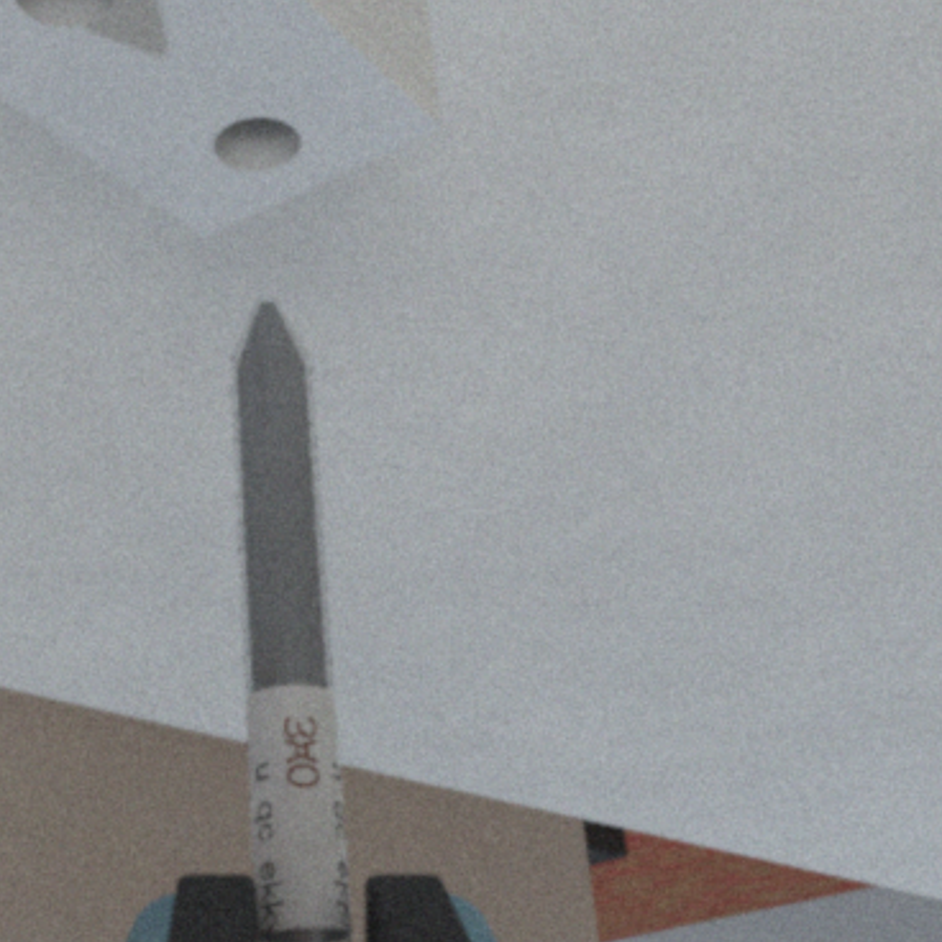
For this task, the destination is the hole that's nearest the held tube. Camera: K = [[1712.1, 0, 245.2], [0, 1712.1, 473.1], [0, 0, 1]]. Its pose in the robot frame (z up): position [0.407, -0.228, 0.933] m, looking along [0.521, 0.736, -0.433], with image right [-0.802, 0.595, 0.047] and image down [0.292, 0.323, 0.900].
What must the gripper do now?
It's lined up and straight, so push it straight in.
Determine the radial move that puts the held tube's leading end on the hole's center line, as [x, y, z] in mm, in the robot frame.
[0.1, 0.1, 0.0]
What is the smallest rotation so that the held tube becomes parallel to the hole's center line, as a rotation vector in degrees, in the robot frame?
[0, 0, 0]
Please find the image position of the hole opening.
(257,145)
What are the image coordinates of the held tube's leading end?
(266,299)
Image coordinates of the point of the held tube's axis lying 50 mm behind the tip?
(291,725)
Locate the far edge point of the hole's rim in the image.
(259,171)
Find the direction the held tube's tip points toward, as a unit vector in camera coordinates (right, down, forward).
[-0.04, -0.90, 0.43]
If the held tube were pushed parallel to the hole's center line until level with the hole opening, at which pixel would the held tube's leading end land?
(257,144)
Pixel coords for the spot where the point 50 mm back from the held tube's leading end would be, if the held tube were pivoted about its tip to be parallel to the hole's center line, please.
(292,724)
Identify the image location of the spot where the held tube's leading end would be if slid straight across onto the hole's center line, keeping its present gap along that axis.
(266,300)
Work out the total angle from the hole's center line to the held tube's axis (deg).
0°
